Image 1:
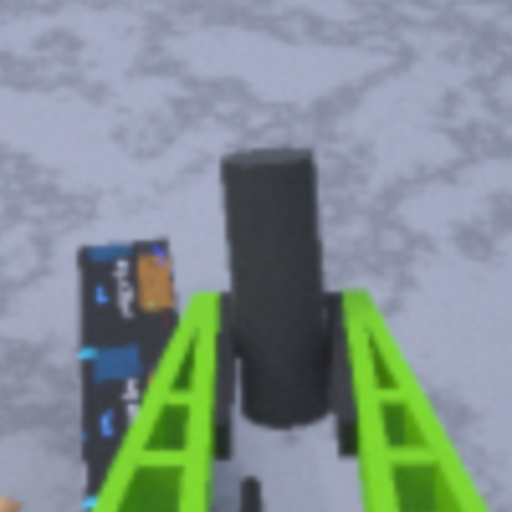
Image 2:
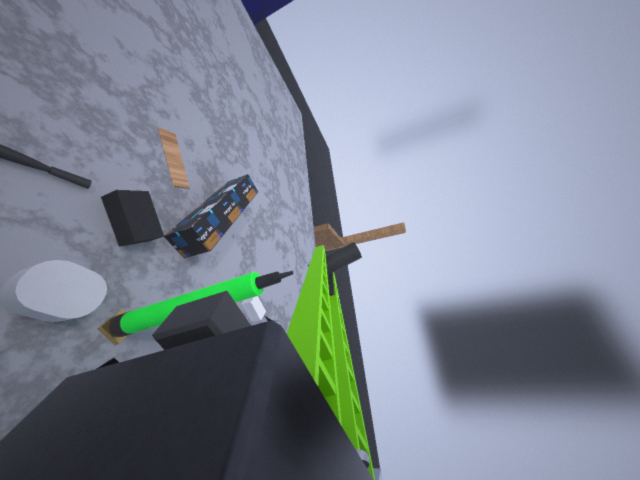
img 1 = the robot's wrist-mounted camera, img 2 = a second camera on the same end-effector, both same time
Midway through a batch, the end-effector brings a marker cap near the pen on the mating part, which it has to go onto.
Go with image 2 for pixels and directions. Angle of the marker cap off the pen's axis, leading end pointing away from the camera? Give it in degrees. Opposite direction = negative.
-9.6
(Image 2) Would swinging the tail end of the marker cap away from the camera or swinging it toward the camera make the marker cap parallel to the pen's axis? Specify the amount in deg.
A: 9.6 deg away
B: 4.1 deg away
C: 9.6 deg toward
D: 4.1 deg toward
C
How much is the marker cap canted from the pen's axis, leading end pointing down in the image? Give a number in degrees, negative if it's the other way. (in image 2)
9.9
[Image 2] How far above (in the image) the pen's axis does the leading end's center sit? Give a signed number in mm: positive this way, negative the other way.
-4
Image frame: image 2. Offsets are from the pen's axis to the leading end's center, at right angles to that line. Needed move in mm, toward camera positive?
3 mm
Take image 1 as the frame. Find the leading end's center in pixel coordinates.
(287, 411)
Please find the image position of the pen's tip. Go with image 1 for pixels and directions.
(250, 482)
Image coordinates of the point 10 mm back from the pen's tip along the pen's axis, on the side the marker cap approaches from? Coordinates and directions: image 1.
(249, 418)
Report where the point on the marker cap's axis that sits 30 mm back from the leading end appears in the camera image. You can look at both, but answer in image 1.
(268, 174)
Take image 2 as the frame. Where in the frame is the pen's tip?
(292, 272)
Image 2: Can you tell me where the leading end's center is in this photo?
(311, 273)
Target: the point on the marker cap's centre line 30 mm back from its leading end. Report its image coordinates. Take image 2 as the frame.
(354, 251)
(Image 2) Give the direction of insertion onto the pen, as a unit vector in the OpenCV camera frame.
[-0.94, 0.31, 0.15]
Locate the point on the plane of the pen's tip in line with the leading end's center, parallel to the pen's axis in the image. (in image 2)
(295, 278)
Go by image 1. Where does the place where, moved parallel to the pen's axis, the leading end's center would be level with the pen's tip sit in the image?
(288, 480)
